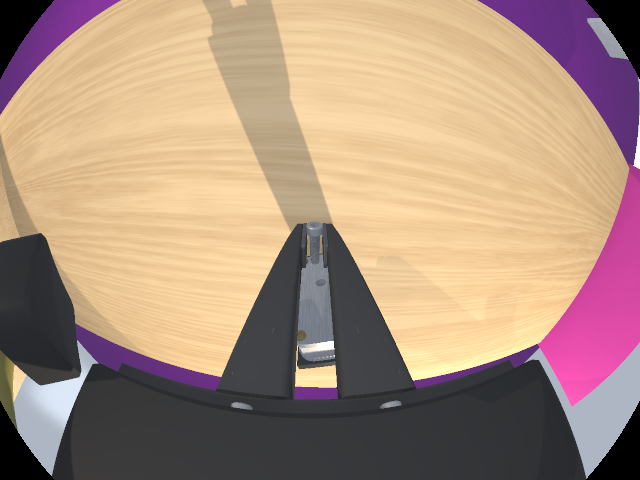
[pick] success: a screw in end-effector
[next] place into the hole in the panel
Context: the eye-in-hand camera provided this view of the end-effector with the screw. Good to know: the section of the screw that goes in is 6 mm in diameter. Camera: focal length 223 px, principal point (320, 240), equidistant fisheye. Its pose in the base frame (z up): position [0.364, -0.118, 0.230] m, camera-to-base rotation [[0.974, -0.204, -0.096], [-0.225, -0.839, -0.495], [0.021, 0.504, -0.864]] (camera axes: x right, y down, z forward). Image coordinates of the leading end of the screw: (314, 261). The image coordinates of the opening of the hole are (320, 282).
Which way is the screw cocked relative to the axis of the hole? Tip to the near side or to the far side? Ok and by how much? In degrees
3.2 degrees to the far side
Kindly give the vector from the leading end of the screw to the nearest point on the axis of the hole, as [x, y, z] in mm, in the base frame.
[1.0, 0.0, 6.9]
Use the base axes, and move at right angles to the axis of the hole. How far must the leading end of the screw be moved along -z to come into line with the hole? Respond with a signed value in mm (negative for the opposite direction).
-6.9
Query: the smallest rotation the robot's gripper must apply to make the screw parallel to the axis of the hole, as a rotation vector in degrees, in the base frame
[-1, 0, 13]
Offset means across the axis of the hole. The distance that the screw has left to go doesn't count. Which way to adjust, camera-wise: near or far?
Near.
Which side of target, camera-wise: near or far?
Far.
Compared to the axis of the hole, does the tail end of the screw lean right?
Yes
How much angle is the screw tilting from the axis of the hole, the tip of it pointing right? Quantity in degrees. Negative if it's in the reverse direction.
-13.1
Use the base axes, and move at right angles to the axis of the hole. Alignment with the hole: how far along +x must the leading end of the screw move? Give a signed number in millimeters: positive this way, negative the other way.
1.0
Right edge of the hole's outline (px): (325, 281)
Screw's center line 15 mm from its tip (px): (314, 240)
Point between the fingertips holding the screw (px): (314, 232)
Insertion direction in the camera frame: [0.22, 0.84, 0.49]
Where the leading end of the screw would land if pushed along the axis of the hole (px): (319, 275)
